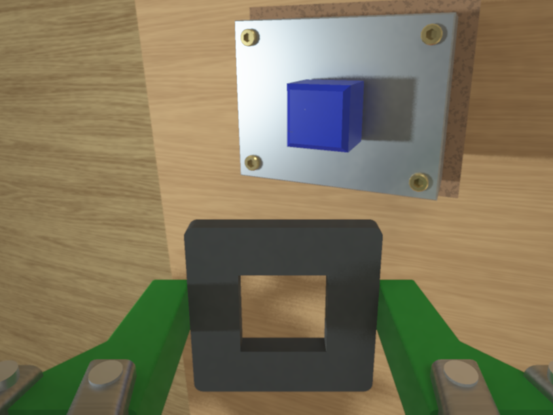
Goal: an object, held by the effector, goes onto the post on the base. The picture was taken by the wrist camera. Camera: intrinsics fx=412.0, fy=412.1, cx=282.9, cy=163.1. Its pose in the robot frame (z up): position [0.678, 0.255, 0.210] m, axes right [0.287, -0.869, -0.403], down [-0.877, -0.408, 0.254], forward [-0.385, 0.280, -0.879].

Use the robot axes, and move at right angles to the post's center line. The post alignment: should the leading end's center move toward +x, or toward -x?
+x
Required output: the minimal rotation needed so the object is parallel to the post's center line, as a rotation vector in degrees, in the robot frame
[-22, -8, 0]
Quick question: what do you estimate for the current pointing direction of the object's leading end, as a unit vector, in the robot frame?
[-0.14, 0.38, -0.92]
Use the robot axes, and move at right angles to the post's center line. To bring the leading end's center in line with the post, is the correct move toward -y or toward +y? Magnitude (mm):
16 mm +y
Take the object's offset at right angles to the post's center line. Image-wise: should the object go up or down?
Up
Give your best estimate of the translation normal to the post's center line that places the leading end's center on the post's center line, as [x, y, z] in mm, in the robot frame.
[32.7, 15.5, 0.0]
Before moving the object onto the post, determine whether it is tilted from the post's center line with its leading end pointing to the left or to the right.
Left
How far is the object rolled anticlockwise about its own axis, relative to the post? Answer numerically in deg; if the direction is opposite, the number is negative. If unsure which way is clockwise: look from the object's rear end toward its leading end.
0
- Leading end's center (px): (283, 301)
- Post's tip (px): (315, 118)
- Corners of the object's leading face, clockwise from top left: (188, 218), (378, 218), (368, 375), (198, 375)
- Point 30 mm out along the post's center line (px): (266, 141)
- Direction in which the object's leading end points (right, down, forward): [0.00, -0.26, 0.96]
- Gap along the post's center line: 32 mm
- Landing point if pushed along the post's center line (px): (327, 241)
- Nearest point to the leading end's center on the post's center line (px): (263, 143)
